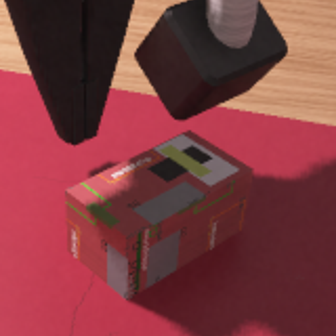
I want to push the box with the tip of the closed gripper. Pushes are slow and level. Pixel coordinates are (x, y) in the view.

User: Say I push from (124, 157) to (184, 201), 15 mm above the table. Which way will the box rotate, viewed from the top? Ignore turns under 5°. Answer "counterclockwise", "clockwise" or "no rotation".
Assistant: clockwise
